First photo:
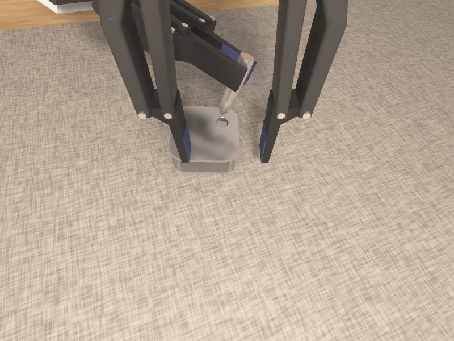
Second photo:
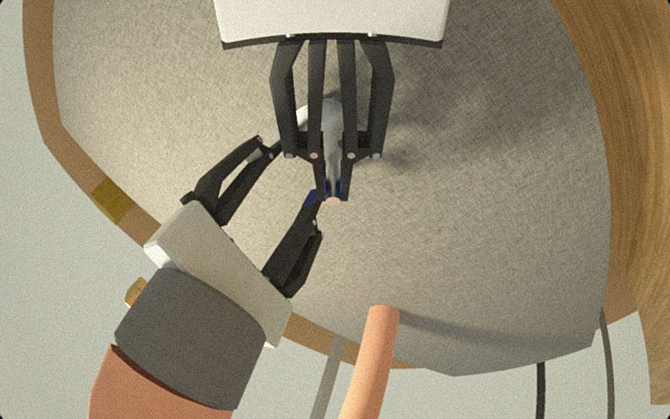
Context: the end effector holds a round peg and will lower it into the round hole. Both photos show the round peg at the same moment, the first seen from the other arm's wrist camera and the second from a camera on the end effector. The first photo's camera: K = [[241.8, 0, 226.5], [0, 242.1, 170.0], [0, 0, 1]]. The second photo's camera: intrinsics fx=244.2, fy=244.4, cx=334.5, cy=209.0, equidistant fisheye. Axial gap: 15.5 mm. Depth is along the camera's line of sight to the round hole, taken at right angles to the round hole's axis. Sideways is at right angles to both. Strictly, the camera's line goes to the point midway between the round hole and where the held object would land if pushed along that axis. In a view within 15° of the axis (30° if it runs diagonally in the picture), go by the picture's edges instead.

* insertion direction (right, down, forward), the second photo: [0.25, -0.69, 0.68]
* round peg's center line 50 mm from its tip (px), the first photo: (246, 59)

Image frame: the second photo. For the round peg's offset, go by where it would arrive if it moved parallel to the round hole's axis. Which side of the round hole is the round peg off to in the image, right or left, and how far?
Left, 4.0 mm

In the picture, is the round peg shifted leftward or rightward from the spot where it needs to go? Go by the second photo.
It's shifted leftward.
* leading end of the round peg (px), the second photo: (333, 153)

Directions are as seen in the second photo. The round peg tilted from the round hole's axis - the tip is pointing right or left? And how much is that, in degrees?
left, 17.1°

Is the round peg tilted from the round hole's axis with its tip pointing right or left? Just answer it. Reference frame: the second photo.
left
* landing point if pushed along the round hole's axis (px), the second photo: (337, 144)

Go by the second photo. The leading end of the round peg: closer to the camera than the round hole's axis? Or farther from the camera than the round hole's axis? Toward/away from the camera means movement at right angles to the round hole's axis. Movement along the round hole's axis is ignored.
farther

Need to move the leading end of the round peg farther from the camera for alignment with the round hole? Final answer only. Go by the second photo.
no
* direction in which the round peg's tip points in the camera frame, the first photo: [-0.36, 0.59, 0.73]
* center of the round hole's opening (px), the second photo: (342, 144)
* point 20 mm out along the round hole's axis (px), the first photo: (223, 105)
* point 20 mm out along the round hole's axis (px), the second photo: (337, 156)
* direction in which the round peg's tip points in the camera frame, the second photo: [0.00, -0.83, 0.56]
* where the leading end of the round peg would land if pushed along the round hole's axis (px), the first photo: (220, 125)
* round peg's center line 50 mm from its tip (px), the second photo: (333, 199)

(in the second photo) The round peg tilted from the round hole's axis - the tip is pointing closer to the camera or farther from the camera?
closer

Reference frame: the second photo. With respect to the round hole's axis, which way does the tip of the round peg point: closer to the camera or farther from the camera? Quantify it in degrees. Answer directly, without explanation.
closer, 4.6°
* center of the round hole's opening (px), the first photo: (222, 122)
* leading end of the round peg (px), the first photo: (221, 113)

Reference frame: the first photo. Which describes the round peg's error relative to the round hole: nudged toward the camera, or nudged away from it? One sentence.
It's nudged toward the camera.

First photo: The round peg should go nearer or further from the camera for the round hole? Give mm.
Further, 4.7 mm.

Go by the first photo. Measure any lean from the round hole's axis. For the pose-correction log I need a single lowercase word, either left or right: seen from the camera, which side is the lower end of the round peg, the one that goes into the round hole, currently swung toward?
left

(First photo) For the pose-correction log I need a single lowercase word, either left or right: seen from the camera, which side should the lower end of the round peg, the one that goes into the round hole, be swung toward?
right
